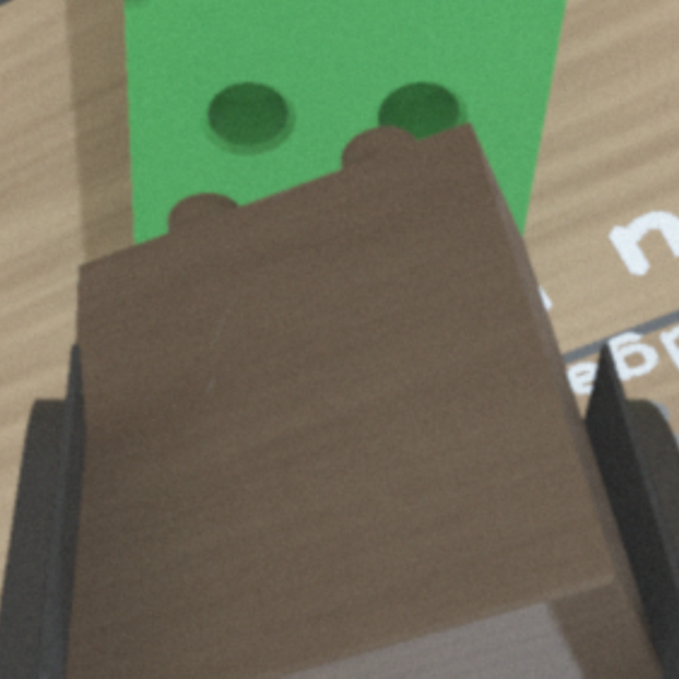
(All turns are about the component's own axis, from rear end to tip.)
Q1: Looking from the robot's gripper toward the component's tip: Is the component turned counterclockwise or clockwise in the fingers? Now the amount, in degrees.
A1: Counterclockwise, 25°
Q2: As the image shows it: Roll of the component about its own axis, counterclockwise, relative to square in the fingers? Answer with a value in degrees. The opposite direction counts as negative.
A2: 25
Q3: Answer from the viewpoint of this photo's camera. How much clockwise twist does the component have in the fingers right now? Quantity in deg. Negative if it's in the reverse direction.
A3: -25
